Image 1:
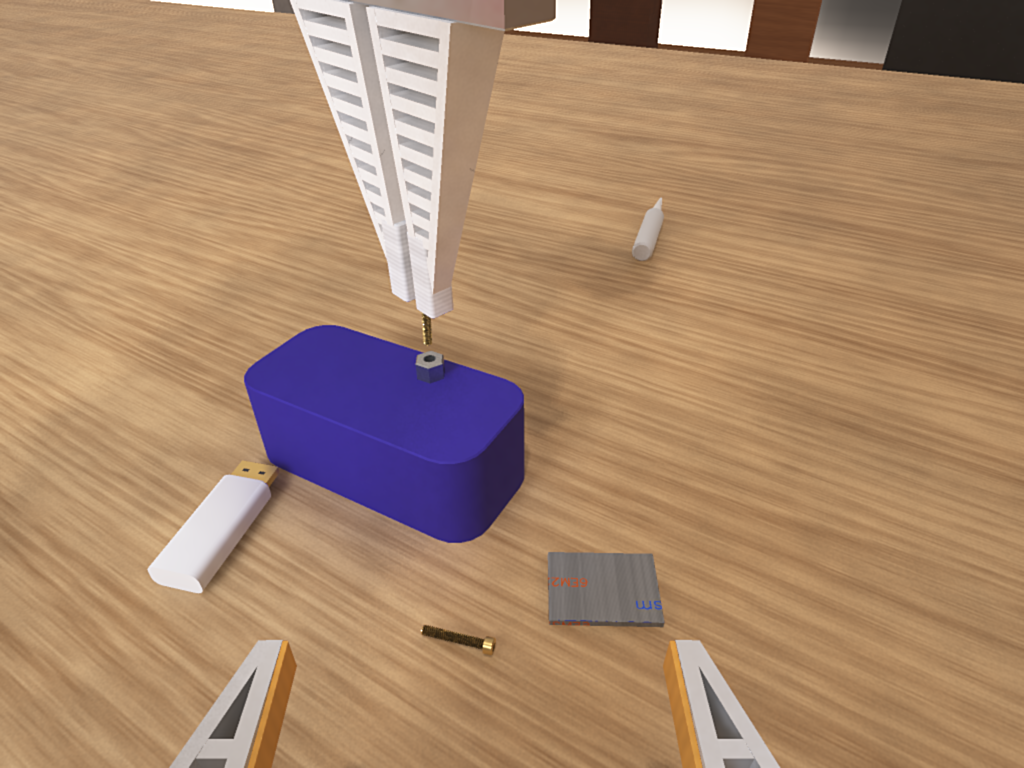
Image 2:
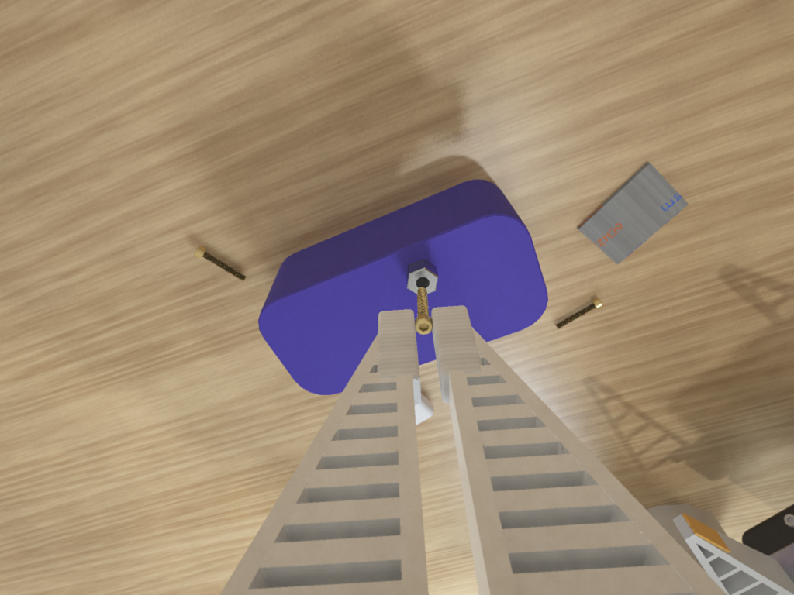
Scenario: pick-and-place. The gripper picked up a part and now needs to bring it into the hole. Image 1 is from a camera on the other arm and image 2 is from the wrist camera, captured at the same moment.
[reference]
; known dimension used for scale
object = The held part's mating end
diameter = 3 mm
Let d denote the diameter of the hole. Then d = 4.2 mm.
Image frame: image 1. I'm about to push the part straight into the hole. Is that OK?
Not yet. Tilt the part's tail end 3° left and 4° closer to the camera, pivoting on its tip. Shift the part 0.0007 m closer to the camera. Then guide it straight in.
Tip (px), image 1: [427, 343]
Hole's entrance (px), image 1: [429, 358]
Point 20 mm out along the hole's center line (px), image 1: [424, 306]
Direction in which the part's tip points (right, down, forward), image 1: [-0.01, 0.85, 0.53]
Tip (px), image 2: [421, 291]
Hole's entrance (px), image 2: [422, 283]
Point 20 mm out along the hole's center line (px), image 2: [427, 320]
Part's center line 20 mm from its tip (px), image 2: [423, 326]
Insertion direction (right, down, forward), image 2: [-0.02, -0.52, 0.85]
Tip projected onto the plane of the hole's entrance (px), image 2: [420, 282]
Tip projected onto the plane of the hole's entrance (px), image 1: [429, 357]
